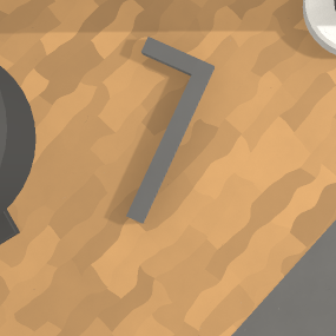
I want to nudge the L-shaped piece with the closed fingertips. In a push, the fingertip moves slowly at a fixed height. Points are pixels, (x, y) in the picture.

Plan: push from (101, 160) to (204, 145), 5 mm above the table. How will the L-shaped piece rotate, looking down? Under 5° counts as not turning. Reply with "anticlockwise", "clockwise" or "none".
anticlockwise
